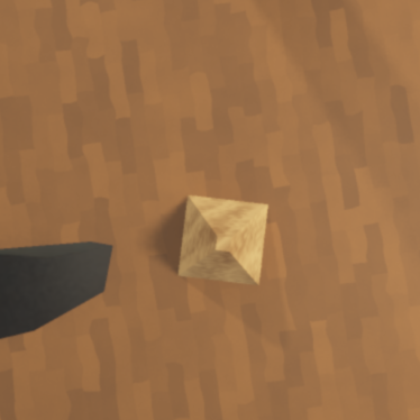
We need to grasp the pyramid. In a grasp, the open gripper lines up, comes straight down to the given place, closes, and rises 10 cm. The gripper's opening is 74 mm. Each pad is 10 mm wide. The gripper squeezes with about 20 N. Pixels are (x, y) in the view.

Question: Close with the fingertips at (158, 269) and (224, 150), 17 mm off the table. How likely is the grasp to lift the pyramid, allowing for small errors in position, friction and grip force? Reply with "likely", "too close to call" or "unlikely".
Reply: unlikely
